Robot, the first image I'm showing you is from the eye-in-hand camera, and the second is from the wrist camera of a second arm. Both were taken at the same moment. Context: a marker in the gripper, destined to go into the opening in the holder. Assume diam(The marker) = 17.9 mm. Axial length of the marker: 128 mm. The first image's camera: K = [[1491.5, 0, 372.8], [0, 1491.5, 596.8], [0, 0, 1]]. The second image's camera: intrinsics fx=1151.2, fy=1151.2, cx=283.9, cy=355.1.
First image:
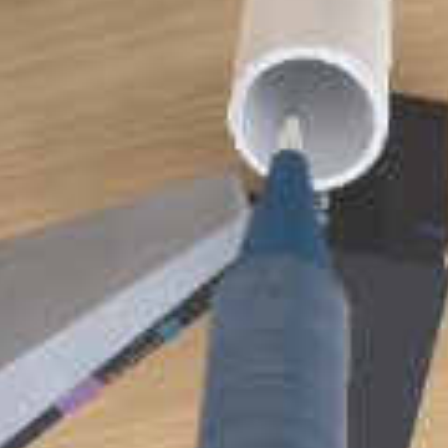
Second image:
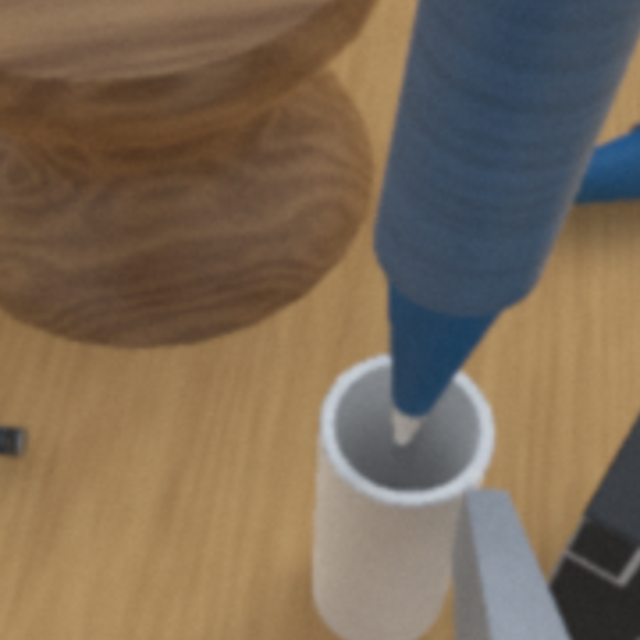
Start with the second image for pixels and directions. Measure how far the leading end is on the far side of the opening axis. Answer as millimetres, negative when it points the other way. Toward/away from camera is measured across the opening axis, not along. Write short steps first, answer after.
The second image: leading end at (401, 438), opening at (407, 425)
The first image: leading end at (292, 122), opening at (307, 121)
Let g be the gap along the axis, d the offset away from the second image's camera, and s the offset to the right in the second image
s ≈ -0.4 mm
In the second image it looks -1.9 mm out along the axis: 0.49 g + 0.87 d = -1.9
In the first image it looks 0.4 mm out along the axis: 0.5 g - 0.27 d + 0.82 s = 0.4
Solving: g = 0.2 mm, d = -2.3 mm
Final answer: -2.3
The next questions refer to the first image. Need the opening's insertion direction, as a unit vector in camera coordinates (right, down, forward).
[0.02, -0.74, 0.67]
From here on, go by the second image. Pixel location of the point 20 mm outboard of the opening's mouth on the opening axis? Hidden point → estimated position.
(421, 346)
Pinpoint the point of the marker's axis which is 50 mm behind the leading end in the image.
(472, 200)
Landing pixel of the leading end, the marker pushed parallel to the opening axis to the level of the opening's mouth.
(401, 439)
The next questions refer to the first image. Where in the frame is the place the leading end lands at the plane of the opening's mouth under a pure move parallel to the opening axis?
(292, 121)
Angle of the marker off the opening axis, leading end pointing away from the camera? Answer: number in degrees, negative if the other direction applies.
-3
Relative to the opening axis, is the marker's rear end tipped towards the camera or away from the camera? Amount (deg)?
away, 3°
